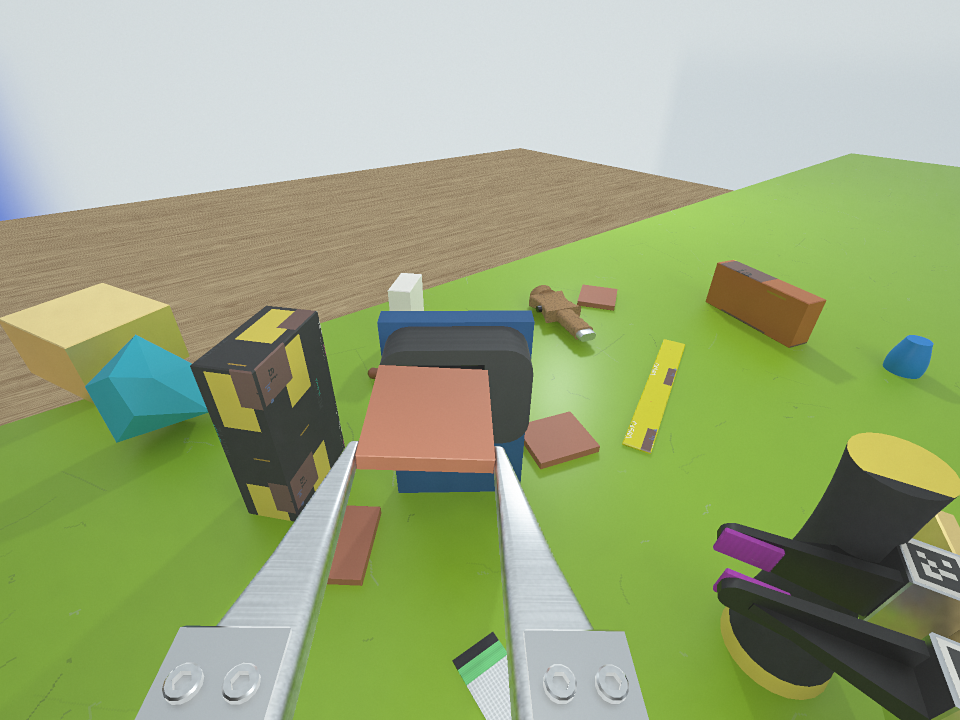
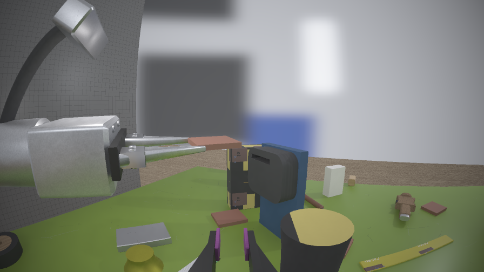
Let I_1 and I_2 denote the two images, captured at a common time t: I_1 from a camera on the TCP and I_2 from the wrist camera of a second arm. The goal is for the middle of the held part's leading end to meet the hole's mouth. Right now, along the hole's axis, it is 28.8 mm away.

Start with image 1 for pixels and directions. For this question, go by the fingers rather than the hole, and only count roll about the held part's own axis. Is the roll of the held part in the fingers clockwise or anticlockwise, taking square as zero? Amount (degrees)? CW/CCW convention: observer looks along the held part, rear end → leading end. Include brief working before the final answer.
Across its leading end, its midline runs from [379, 370] to [487, 375]
Square in the fingers, that would run from [379, 370] to [487, 375]
So it's rolled about 0°
=> 0°
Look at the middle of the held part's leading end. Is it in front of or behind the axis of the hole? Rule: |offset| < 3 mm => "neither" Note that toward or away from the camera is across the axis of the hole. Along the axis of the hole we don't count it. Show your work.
Image 1: leading end at [433, 373], hole at [440, 371]
Image 2: leading end at [233, 141], hole at [259, 158]
Let g be the gap along the axis, d the offset away from image 1's camera, and s the offset to the right in image 1
s ≈ -2.4 mm
In image 1 it looks 0.8 mm out along the axis: 0.57 g + 0.82 d + 0.01 s = 0.8
In image 2 it looks 22.0 mm out along the axis: 0.85 g + 0.19 d - 0.49 s = 22.0
Solving: g = 28.7 mm, d = -19.0 mm
=> in front
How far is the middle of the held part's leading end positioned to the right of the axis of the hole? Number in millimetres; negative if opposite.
-2.4
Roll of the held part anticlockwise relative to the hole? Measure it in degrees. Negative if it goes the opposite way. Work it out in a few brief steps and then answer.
Across its leading end, its midline runs from [379, 370] to [487, 375]
Matched to the hole, that would run from [379, 373] to [487, 372]
So it's rolled about 4° clockwise
=> -4
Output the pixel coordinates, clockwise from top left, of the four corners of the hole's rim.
[396, 366], [484, 365], [484, 376], [397, 376]
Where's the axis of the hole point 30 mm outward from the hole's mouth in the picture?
[437, 423]
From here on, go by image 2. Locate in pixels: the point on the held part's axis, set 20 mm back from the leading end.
[212, 142]
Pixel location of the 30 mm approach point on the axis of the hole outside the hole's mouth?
[232, 162]
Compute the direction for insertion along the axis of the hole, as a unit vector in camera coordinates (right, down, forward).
[0.89, -0.05, 0.46]
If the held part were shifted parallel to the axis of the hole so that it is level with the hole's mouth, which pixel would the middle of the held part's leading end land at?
[260, 139]
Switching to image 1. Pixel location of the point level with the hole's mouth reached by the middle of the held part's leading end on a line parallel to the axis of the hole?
[437, 327]
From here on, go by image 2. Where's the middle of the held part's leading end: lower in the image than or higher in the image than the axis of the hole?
higher
